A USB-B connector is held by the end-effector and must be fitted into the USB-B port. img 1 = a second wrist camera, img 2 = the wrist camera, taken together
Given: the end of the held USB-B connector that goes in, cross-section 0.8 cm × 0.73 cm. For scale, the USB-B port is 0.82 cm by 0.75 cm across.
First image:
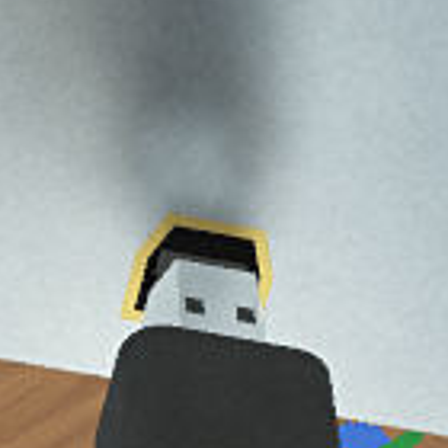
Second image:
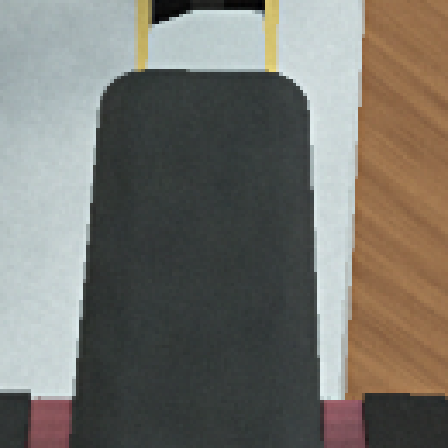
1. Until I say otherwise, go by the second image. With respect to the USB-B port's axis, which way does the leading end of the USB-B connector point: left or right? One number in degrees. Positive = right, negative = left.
0
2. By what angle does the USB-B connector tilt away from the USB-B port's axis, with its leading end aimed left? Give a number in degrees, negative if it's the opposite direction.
0
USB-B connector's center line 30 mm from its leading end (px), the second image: (199, 345)
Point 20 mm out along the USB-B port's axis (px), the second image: (203, 199)
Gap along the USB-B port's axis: 4.1 mm
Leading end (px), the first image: (203, 308)
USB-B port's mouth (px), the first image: (201, 276)
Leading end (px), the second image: (206, 62)
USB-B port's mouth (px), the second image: (207, 30)
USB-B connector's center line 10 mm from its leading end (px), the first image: (209, 391)
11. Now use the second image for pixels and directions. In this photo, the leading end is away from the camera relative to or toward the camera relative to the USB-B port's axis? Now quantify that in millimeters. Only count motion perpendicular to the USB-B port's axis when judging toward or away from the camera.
Away, 0.1 mm
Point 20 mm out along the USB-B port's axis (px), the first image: (215, 445)
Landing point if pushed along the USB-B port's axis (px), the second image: (207, 31)
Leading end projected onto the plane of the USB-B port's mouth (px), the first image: (201, 276)
